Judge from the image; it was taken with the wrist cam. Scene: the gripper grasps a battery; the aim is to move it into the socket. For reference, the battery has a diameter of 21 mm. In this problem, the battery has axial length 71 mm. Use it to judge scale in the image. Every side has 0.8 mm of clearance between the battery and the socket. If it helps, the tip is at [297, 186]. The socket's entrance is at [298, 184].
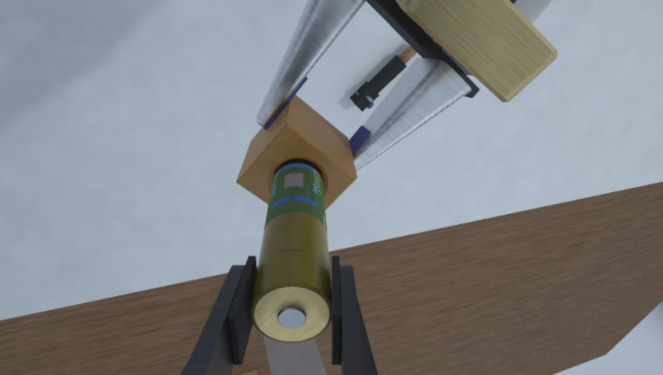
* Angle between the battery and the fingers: 6°
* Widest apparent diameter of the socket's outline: 53 px
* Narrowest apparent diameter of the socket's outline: 46 px
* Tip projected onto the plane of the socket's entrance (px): [298, 179]
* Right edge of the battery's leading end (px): [323, 187]
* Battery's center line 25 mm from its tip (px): [296, 219]
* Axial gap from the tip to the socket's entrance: 5.8 mm
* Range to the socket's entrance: 16.7 cm
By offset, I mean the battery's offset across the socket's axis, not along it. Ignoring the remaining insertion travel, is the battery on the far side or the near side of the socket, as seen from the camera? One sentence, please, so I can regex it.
It is on the near side.
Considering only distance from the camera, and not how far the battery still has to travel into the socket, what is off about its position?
It is too close to the camera
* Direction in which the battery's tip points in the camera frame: [-0.06, -0.47, 0.88]
